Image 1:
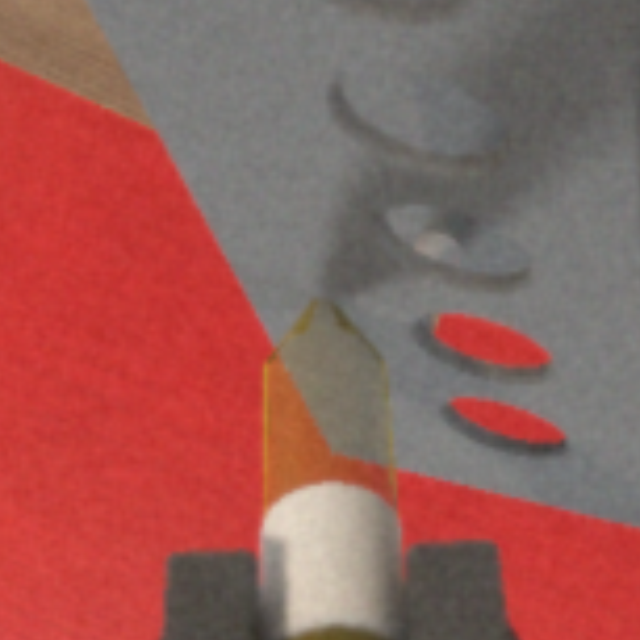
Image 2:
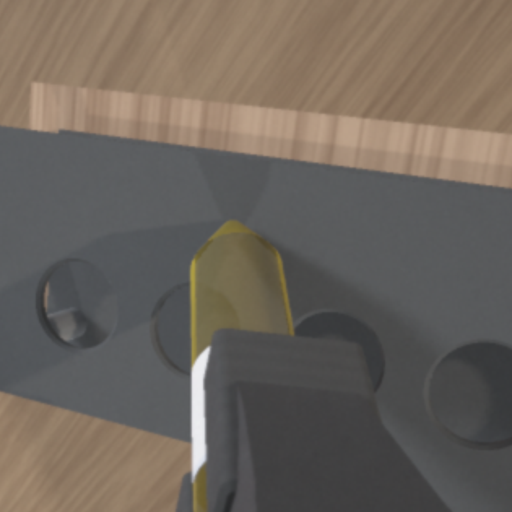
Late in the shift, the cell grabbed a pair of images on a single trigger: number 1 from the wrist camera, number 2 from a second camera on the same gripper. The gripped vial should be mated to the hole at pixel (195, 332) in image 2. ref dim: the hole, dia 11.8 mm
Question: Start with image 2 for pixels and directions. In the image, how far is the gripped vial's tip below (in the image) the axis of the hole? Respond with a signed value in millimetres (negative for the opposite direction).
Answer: -10.3
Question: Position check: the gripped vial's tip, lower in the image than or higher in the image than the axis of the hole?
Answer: Higher
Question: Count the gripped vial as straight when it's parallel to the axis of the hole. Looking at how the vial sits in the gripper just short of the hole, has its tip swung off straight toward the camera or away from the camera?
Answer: Its tip has swung 12° away from the camera.
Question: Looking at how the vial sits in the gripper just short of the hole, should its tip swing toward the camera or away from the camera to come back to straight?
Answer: Its tip should swing 12° toward the camera.
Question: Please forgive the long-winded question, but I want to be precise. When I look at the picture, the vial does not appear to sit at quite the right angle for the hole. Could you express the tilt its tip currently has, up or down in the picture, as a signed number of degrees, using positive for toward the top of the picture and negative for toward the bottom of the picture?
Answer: +33°
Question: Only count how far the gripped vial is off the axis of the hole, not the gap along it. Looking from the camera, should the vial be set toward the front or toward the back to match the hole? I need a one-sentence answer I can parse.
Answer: It should be set toward the back.
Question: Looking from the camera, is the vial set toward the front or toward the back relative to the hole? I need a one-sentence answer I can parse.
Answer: It is set toward the front.
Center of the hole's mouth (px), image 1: [482, 349]
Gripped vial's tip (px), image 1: [322, 308]
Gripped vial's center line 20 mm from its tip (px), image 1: [328, 472]
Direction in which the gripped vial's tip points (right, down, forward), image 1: [-0.02, -0.71, 0.70]
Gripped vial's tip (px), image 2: [232, 229]
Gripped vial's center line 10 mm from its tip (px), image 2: [236, 277]
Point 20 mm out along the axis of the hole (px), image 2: [121, 367]
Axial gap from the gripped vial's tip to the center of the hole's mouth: 0.9 mm
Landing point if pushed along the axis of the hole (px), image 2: [235, 228]
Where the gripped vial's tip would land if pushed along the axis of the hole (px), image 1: [325, 299]
